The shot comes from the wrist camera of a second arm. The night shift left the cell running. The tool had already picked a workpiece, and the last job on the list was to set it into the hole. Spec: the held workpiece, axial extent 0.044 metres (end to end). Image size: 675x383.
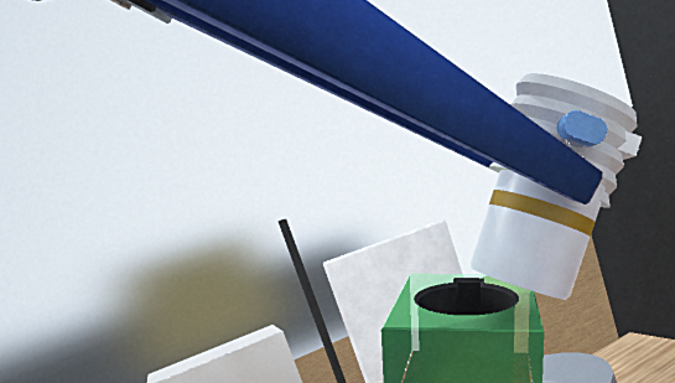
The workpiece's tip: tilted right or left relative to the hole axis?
left
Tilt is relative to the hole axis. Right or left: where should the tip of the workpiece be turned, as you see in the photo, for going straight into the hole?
right
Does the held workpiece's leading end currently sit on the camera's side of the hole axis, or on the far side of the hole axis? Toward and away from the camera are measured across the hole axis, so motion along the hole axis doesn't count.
camera's side
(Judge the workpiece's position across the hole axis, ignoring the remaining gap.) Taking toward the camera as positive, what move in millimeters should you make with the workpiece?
-9.2 mm
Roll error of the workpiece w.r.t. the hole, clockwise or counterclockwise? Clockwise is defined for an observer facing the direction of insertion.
counterclockwise
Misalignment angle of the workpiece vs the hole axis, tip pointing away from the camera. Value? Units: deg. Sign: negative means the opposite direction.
-13
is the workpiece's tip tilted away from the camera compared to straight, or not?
no
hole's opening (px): [466, 297]
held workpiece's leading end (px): [518, 283]
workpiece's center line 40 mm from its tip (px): [574, 112]
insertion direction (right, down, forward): [0.00, 0.97, 0.25]
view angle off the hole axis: 71 deg
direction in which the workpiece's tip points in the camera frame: [-0.31, 0.95, 0.03]
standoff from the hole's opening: 6.5 mm
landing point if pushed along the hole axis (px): [517, 310]
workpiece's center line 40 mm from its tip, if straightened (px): [522, 98]
